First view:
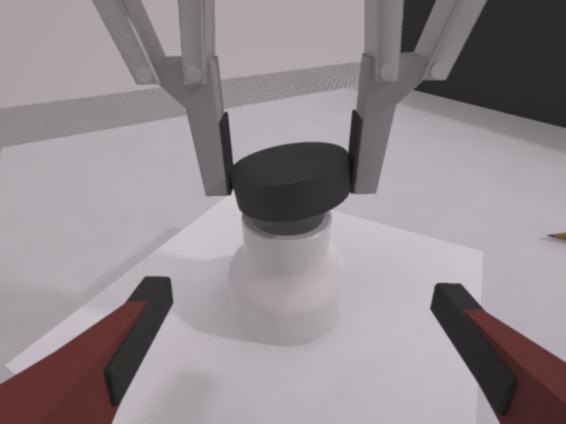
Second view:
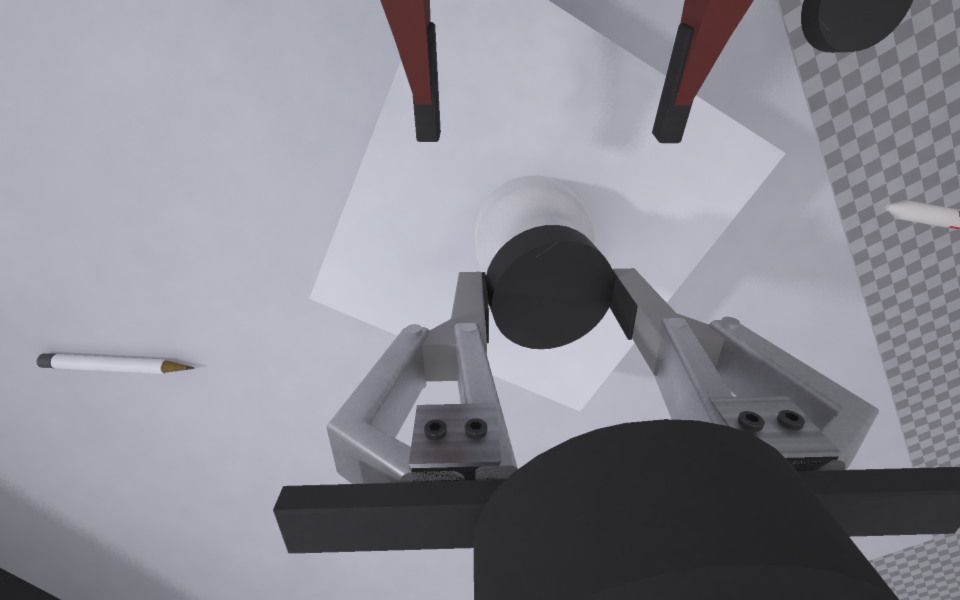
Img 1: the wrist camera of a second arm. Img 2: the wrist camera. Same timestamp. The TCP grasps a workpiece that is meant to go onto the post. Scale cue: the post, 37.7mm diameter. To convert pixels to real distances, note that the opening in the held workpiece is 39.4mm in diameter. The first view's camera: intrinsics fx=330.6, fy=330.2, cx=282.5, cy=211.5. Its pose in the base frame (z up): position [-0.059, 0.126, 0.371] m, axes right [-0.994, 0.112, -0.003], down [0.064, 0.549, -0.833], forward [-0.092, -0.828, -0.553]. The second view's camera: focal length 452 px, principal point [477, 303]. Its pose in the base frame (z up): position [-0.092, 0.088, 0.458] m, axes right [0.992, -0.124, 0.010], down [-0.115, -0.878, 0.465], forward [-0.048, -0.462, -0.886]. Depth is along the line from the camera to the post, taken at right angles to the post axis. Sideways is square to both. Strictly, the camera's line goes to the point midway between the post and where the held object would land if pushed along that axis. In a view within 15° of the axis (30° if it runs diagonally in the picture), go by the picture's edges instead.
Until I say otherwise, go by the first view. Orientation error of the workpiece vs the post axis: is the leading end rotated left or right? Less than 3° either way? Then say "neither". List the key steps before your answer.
Leading end at [293, 193]
10 mm back along its center line: [289, 169]
If it were straight, that would be at [293, 170]
The difference has a component of 4.2 px left
At about 2.66 px/mm, that's 4.2 / 2.66 = 1.6 mm
Its tail end leans asin(1.6 / 10) = 9° that way, so its leading end points right
Answer: Right

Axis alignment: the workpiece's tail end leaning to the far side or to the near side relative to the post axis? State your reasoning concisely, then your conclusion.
If it were straight, the workpiece would be seen about 60° from end-on
It's seen about 65° from end-on
Its tail end leans 65 - 60 = 5° to the far side, so its leading end points to the near side
Answer: Far side

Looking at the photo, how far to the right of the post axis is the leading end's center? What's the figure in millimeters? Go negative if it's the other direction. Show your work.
Leading end at [293, 193], post at [286, 213]
Gap along the axis ≈ 10.6 mm
Pushed straight on, it lands at [292, 215]
Its miss has a component of 6.0 px right
Scale that way ≈ 2.43 px/mm
Offset = 6.0 / 2.43 = 2.5 mm
Answer: 2.5

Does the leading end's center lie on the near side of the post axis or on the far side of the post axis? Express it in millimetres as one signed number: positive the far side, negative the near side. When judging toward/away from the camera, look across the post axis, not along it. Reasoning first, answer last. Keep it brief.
The first view: leading end at [293, 193], post at [286, 213]
The second view: leading end at [542, 279], post at [545, 273]
Let g be the gap along the axis, d the offset away from the first view's camera, and s the offset to the right in the first view
s ≈ 2.5 mm
In the first view it looks 7.8 mm out along the axis: 0.83 g + 0.56 d - 0.01 s = 7.8
In the second view it looks 2.1 mm out along the axis: 0.43 g + 0.84 d - 0.34 s = 2.1
Solving: g = 10.8 mm, d = -2.0 mm
Answer: -2.0

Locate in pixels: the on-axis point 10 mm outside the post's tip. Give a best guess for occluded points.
[286, 192]

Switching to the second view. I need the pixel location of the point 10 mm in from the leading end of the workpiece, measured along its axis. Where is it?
[551, 293]

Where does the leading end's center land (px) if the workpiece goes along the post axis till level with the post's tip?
[539, 268]

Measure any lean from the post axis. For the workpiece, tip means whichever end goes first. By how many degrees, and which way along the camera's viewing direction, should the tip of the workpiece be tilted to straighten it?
8° away from the camera

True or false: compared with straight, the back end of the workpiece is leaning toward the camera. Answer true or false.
false
